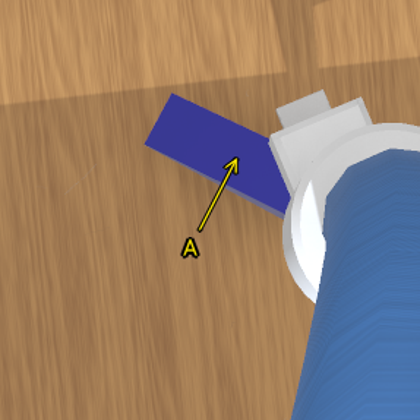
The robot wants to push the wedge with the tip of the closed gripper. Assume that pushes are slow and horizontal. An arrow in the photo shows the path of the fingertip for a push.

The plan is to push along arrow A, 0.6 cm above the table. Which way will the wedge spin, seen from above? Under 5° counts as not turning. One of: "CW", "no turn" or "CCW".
CW
